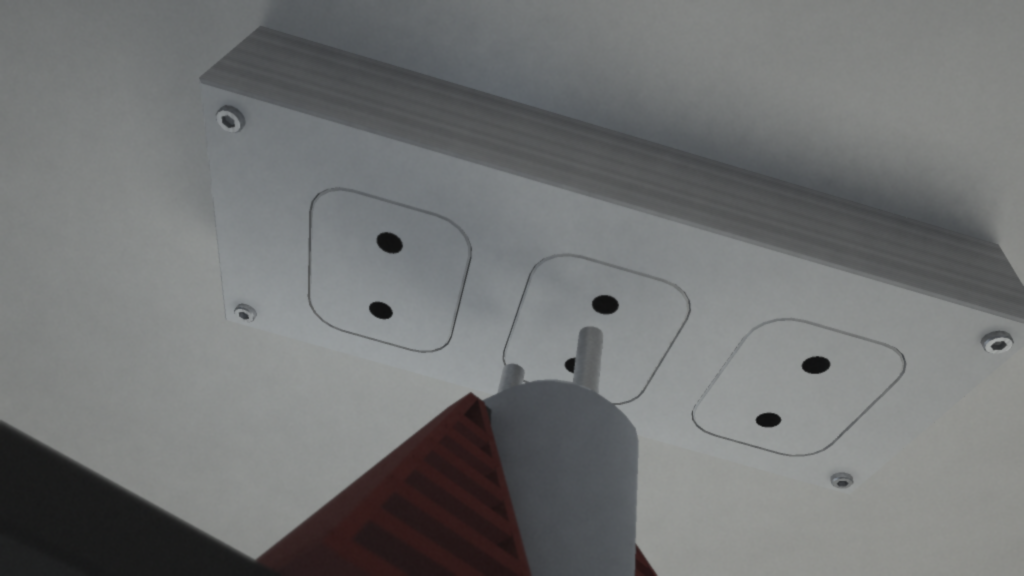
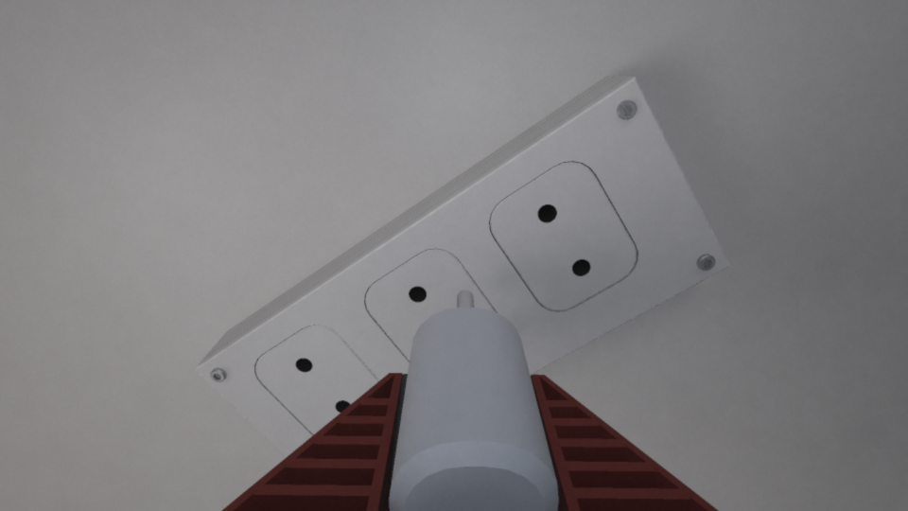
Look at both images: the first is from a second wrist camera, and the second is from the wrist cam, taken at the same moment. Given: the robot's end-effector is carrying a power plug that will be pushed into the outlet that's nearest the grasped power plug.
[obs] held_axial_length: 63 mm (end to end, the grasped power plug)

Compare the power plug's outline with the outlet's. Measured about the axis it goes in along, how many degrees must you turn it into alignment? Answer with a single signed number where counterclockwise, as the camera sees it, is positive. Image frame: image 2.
+34.9 degrees

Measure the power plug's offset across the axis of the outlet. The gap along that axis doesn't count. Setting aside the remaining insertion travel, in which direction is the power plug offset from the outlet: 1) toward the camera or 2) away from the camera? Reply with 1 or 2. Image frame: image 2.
1

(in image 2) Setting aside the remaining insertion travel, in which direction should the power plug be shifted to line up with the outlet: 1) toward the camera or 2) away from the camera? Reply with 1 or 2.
2

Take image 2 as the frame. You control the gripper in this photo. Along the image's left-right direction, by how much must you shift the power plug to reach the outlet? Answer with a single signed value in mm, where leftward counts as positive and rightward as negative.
+7.8 mm

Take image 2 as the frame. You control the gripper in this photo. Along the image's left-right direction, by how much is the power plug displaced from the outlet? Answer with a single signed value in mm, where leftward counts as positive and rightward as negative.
-7.8 mm

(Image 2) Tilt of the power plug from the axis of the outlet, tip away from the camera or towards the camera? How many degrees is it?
0.0°
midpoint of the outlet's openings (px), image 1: (590, 336)
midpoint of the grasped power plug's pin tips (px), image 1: (551, 351)
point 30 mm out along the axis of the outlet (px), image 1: (576, 464)
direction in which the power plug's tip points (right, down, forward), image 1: [0.16, -0.66, 0.73]
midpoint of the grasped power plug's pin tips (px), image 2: (464, 327)
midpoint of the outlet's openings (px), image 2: (436, 318)
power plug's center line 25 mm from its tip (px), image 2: (466, 384)
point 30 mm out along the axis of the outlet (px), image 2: (432, 381)
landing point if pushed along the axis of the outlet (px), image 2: (463, 311)
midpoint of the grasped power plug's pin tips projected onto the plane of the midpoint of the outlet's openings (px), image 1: (556, 317)

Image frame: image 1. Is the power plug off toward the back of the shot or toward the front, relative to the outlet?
Toward the front
